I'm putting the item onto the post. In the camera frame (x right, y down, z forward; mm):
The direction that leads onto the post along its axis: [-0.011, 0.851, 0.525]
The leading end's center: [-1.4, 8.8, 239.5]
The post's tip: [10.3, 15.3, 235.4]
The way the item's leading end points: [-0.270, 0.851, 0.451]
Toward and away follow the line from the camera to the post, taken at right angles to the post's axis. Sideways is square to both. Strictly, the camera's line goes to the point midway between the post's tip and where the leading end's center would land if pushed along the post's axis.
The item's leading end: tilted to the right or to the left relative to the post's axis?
left

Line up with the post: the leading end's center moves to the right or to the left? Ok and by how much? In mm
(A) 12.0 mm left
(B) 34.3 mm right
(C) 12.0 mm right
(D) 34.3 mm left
C

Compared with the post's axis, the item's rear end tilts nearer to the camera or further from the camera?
further

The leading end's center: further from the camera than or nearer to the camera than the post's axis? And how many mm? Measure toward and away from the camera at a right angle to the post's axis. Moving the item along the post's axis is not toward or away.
6.5 mm further
